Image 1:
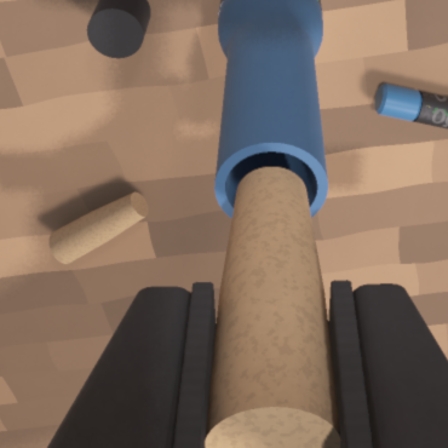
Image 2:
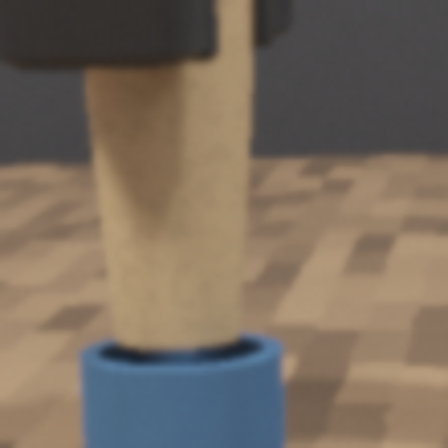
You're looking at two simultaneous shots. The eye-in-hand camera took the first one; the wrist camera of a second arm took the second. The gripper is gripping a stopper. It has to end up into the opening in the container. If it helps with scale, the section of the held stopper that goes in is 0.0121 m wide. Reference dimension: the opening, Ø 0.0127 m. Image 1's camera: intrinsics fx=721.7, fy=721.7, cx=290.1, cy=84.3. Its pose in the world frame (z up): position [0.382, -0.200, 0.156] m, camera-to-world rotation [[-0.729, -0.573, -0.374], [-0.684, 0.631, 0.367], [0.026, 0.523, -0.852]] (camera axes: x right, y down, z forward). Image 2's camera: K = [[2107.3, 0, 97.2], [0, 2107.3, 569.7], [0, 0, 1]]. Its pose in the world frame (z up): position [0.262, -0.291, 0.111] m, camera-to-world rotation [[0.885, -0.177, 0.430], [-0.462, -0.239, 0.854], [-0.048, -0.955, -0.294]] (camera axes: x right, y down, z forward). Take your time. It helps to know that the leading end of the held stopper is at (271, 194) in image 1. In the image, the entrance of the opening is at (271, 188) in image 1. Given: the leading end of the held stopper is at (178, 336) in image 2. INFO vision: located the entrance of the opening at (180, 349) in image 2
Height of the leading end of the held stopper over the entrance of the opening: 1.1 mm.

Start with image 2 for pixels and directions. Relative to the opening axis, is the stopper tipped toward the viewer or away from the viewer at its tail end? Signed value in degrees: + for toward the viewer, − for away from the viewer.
0.0
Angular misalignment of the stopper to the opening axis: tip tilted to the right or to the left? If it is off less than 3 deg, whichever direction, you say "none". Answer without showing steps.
none
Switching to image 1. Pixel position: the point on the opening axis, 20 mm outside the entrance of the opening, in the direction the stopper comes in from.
(272, 302)
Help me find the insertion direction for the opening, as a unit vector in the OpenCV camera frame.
[-0.03, -0.52, 0.85]
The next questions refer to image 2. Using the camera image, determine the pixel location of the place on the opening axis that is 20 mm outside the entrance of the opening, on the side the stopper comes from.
(170, 81)
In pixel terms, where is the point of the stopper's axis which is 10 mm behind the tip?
(173, 203)
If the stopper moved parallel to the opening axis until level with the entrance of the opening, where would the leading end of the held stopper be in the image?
(178, 349)
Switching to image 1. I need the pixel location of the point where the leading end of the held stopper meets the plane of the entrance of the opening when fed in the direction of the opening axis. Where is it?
(271, 189)
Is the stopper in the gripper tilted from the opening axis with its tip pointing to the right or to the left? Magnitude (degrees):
0.0 deg
